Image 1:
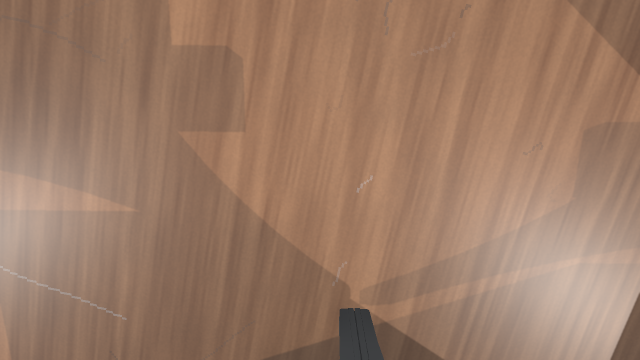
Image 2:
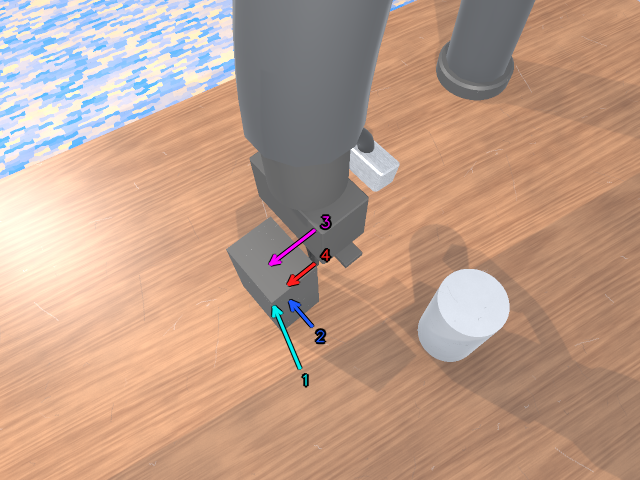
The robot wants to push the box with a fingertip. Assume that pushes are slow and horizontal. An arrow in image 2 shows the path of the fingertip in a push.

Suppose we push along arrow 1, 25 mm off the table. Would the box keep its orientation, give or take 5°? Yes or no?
No
